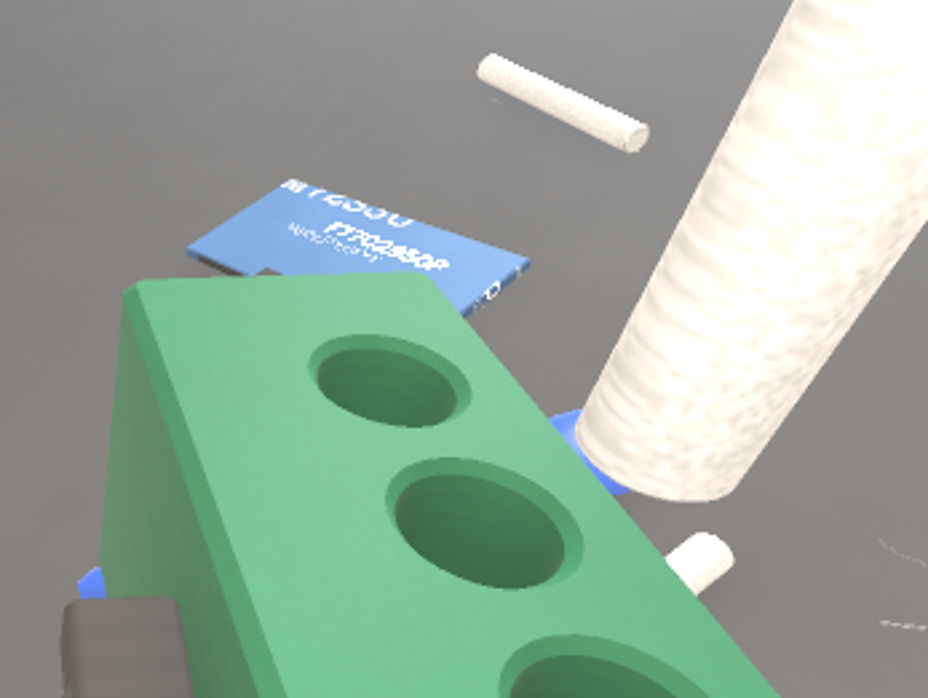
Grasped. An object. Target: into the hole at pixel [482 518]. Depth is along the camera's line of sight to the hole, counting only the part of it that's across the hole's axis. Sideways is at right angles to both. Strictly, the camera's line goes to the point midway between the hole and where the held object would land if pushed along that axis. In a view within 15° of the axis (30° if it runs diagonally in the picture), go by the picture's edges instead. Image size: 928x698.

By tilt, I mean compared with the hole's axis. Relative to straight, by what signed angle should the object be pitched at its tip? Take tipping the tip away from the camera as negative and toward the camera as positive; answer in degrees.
+2°
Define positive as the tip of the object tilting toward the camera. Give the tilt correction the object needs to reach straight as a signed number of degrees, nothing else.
2
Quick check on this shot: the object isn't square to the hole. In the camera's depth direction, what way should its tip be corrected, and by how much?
Toward the camera, 2°
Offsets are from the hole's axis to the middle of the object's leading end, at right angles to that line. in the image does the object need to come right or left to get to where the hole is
left
